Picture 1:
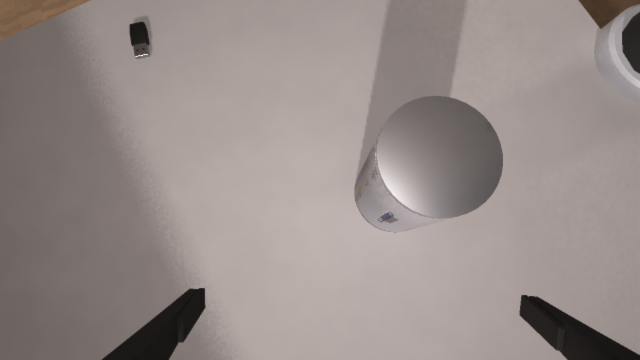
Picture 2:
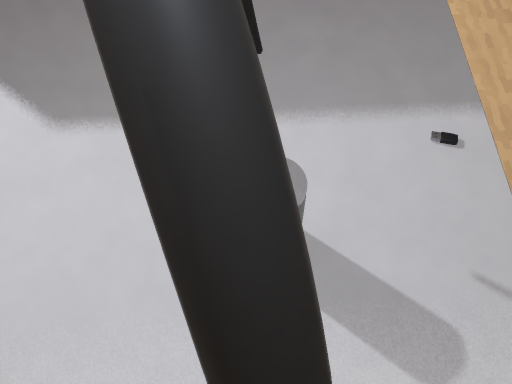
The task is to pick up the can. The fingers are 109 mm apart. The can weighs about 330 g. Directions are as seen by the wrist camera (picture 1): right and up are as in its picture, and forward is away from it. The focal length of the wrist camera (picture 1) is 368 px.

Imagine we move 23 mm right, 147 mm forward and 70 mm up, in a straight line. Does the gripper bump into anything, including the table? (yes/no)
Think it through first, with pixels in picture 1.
Path of the gripper's tip: (362, 301) to (370, 142)
Height above the table: 174 mm to 43 mm
After 66 mm, a finger hits the can at (475, 209).
Answer: yes
